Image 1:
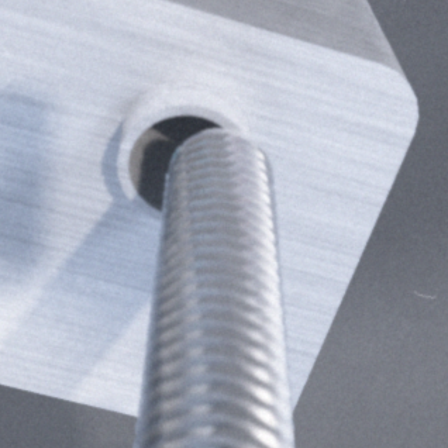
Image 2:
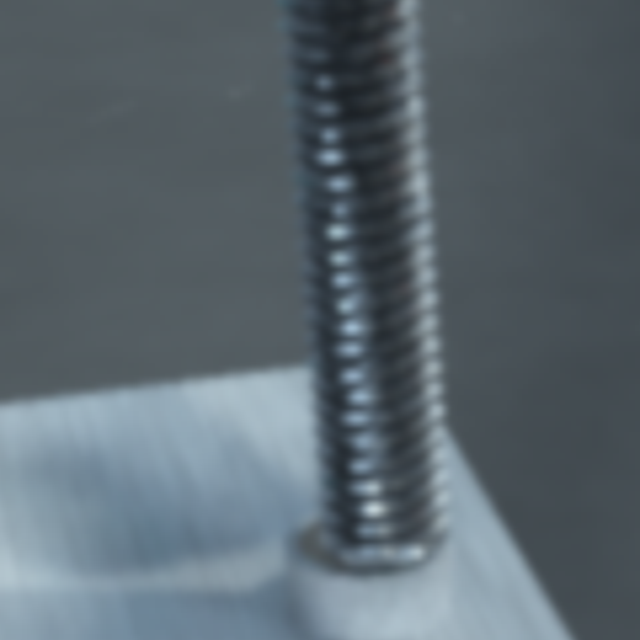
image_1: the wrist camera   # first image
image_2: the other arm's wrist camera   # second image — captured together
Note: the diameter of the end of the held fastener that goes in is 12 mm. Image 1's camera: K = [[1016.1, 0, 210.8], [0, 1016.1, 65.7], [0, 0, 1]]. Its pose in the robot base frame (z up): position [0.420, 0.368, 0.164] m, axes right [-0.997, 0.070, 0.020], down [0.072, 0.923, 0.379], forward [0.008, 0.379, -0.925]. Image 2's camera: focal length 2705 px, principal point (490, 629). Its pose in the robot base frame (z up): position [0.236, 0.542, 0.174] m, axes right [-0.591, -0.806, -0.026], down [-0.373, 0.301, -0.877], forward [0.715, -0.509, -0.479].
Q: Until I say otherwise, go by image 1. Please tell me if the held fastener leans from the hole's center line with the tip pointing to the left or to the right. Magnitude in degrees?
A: right, 2°
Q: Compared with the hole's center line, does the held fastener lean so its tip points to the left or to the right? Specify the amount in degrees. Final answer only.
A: right, 2°
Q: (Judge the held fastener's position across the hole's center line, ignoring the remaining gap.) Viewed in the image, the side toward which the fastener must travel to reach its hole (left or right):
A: Left
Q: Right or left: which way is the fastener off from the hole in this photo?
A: It's off to the right.
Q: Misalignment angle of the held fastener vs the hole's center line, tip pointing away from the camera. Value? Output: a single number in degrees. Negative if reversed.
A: 0
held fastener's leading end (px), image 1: (220, 173)
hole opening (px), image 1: (185, 166)
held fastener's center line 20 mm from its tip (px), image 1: (218, 275)
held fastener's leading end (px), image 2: (385, 540)
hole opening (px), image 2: (366, 539)
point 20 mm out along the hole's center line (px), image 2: (355, 338)
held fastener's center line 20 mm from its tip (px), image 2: (371, 334)
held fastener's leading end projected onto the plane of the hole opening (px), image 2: (386, 555)
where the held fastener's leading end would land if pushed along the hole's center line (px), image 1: (219, 167)
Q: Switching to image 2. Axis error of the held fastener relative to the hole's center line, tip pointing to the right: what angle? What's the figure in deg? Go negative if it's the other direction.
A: 1
